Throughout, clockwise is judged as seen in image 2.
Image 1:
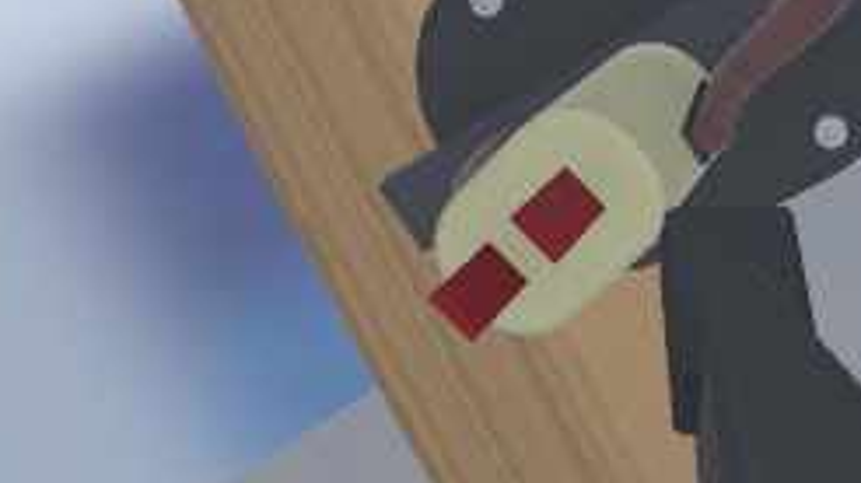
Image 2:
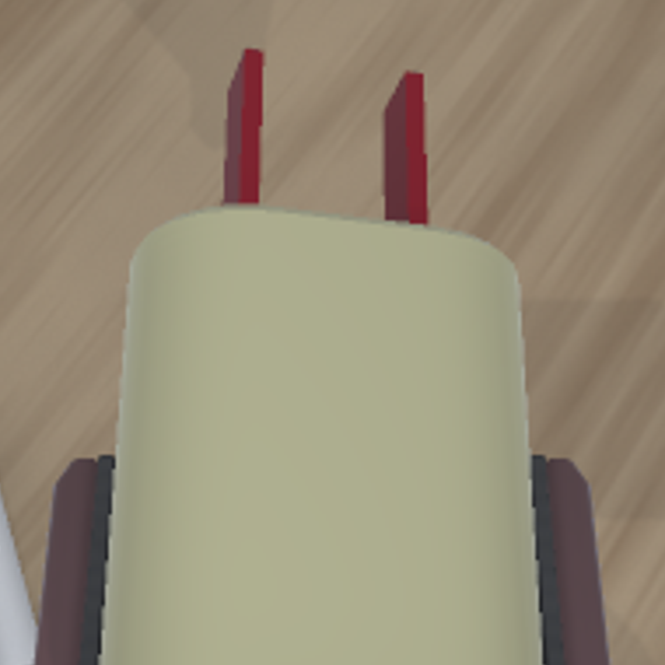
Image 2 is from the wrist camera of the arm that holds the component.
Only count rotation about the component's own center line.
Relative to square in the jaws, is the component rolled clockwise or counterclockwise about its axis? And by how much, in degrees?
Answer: 14.2° clockwise
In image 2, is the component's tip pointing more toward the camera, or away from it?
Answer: Away
